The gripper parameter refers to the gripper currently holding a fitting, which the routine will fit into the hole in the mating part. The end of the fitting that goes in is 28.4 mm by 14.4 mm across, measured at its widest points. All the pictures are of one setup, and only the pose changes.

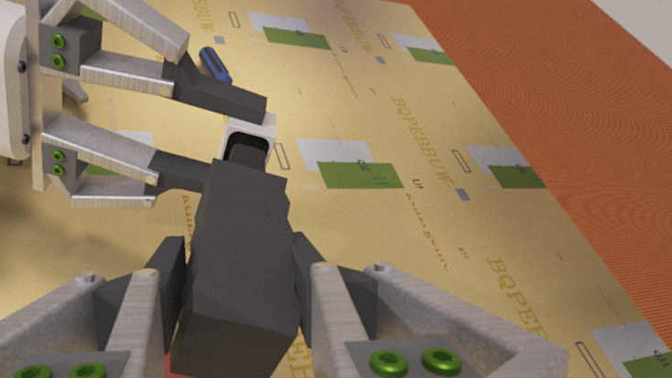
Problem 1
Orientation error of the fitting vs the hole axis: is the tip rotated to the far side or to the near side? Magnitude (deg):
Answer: Near side, 1°
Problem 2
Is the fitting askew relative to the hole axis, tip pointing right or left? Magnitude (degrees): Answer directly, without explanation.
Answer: Left, 1°
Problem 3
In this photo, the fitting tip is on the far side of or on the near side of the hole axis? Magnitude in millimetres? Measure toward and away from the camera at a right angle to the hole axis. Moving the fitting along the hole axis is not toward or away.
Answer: Far side, 0.3 mm
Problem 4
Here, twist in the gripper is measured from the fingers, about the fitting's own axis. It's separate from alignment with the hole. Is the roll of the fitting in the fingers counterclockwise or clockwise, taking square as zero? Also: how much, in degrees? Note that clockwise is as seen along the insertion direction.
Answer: Clockwise, 18°
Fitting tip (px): (240, 169)

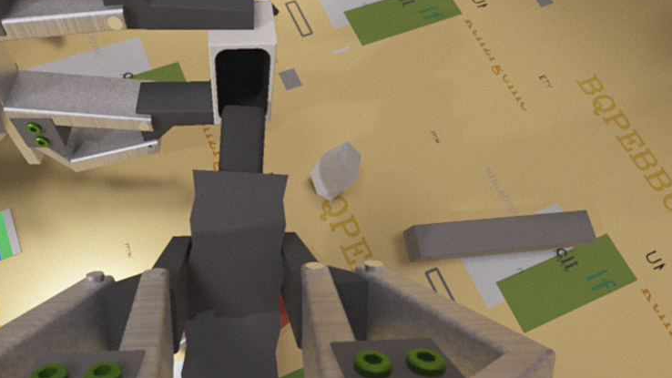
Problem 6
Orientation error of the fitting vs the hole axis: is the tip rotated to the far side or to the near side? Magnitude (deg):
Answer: Near side, 31°
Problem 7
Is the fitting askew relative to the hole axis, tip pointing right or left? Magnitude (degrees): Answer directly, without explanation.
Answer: Right, 6°
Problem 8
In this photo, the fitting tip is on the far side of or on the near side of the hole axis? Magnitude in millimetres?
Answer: Far side, 4.6 mm
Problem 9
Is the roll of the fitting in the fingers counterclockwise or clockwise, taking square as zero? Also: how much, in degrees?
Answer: 0°
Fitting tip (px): (243, 116)

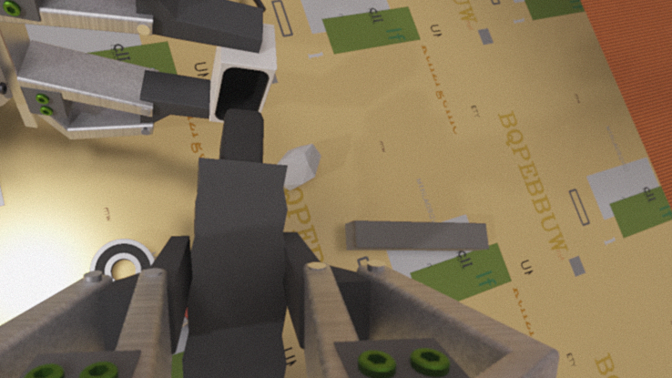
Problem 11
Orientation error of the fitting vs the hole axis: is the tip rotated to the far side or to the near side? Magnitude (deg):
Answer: Near side, 8°
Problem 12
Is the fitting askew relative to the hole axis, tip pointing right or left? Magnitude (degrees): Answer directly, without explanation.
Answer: Right, 3°
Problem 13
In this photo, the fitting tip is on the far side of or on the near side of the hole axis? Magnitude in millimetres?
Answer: Near side, 4.9 mm
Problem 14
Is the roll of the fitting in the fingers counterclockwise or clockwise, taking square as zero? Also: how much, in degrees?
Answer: Clockwise, 6°
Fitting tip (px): (240, 127)

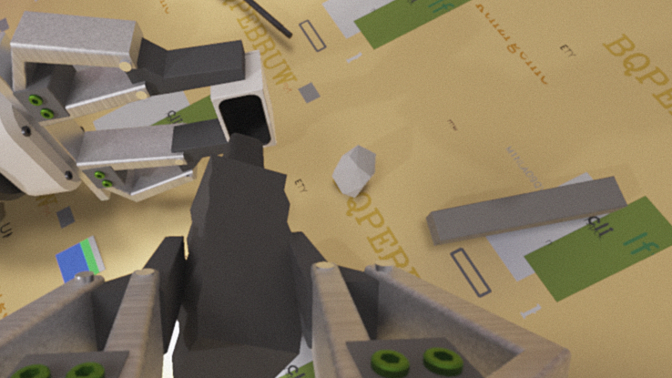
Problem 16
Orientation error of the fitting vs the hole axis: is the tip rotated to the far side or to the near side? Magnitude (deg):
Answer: Far side, 12°
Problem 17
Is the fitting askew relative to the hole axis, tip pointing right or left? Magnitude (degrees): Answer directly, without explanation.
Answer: Right, 2°
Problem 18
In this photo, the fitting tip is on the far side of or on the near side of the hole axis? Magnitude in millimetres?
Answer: Far side, 5.3 mm
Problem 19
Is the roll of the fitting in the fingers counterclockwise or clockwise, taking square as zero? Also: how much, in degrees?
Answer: Clockwise, 20°
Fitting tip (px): (237, 158)
